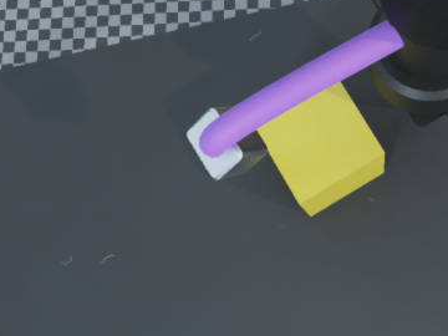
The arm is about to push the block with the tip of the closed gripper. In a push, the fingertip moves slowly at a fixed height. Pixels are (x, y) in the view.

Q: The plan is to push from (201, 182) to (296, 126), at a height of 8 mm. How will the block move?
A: It slides, and turns clockwise by about 25° (seen from above).

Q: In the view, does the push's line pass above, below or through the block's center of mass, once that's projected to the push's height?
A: Above it

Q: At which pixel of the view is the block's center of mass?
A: (322, 149)

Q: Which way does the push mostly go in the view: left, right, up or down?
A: right
